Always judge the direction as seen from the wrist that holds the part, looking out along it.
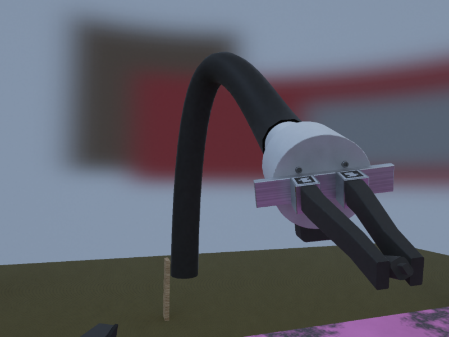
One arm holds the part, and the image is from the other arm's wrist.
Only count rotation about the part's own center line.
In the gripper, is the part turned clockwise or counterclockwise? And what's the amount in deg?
clockwise, 22°
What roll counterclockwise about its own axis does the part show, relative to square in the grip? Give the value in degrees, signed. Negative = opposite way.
-22
